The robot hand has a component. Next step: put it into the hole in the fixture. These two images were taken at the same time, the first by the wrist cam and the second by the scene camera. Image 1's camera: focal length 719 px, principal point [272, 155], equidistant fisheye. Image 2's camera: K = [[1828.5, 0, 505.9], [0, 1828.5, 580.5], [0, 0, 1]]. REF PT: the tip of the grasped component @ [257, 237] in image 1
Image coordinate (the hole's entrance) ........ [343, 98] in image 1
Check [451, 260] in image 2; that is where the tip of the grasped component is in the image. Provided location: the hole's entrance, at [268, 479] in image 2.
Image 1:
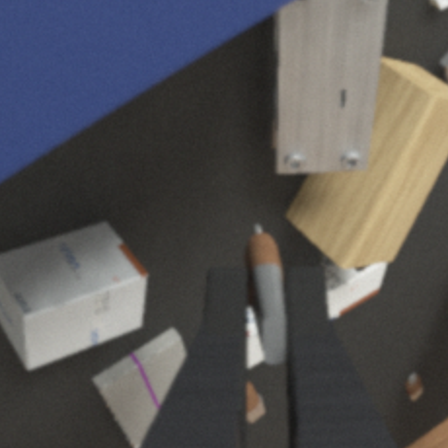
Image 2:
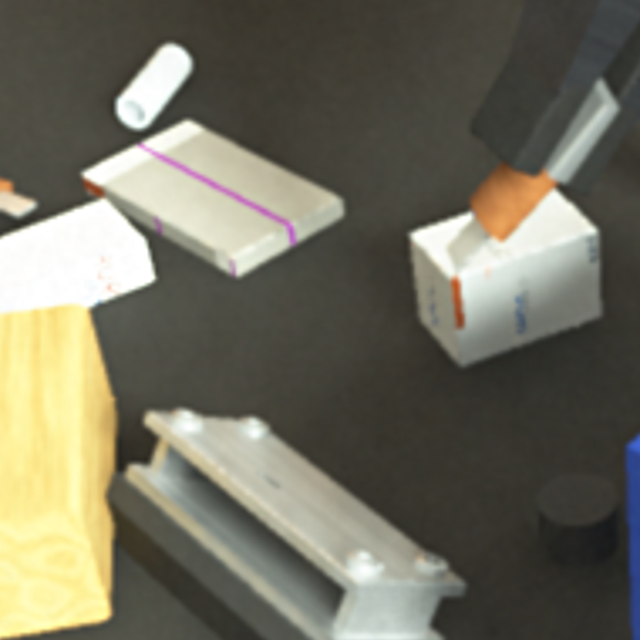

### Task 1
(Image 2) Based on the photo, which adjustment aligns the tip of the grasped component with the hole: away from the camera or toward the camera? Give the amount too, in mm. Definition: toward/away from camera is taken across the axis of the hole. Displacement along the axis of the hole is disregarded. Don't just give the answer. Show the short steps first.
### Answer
Image 2: tip at [451, 260], hole at [268, 479]
Image 1: tip at [257, 237], hole at [343, 98]
Let g be the gap along the axis, d the offset away from image 2's camera, and s the offset to the right in image 2
s ≈ 17.6 mm
In image 2 it looks 52.1 mm out along the axis: 0.95 g + 0.31 d - 0.01 s = 52.1
In image 1 it looks -25.2 mm across the axis (right is positive): -0.85 d - 0.52 s = -25.2
Solving: g = 48.9 mm, d = 18.9 mm
Answer: 18.9 mm toward

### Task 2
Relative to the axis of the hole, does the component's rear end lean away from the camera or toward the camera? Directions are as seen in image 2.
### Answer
Toward

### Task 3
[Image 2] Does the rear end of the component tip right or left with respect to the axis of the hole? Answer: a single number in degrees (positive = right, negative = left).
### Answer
17
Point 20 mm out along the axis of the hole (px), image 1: [353, 146]
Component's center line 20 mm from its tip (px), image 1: [263, 275]
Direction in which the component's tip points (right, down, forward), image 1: [-0.08, -0.28, 0.96]
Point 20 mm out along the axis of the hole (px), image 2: [304, 384]
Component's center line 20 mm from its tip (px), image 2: [514, 189]
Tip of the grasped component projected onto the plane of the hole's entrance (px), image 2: [363, 485]
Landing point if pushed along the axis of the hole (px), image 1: [250, 103]
